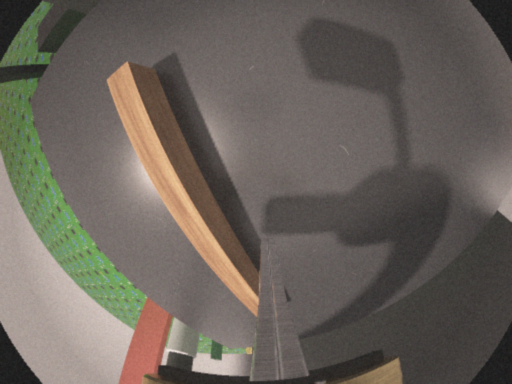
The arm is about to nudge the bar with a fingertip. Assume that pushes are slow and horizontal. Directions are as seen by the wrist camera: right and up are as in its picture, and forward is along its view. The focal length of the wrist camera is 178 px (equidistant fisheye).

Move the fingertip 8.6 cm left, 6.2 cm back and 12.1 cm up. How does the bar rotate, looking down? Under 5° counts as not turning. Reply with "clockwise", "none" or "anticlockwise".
none

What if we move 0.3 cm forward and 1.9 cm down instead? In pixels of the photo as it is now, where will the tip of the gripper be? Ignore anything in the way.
(266, 265)
